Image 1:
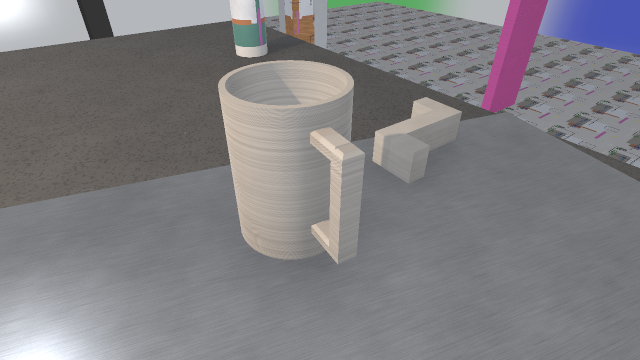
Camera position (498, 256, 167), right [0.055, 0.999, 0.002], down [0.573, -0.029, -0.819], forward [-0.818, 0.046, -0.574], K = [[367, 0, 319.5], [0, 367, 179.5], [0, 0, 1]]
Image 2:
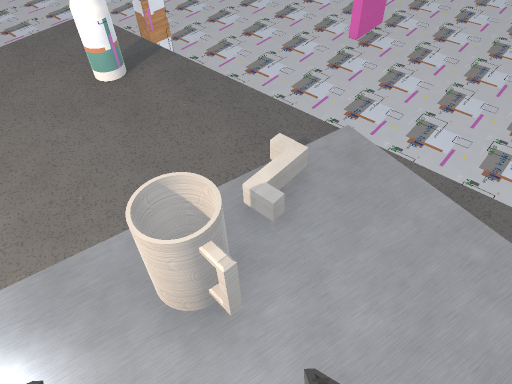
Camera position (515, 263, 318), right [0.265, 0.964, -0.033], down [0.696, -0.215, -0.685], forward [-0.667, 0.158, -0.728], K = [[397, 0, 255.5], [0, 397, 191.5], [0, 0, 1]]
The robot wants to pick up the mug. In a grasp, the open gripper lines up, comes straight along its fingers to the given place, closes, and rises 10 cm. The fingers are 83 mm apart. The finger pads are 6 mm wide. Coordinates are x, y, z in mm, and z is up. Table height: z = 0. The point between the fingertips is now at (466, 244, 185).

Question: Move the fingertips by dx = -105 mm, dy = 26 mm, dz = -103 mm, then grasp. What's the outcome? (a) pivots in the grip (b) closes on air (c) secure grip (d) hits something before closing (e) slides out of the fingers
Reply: e

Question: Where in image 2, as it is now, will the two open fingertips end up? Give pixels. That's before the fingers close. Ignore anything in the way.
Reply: (160, 271) and (279, 266)

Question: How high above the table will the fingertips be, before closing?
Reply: 82 mm

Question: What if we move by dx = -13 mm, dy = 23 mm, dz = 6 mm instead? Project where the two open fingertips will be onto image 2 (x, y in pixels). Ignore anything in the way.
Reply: (110, 325) and (355, 314)

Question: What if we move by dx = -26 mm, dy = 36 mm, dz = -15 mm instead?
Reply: (159, 308) and (364, 299)
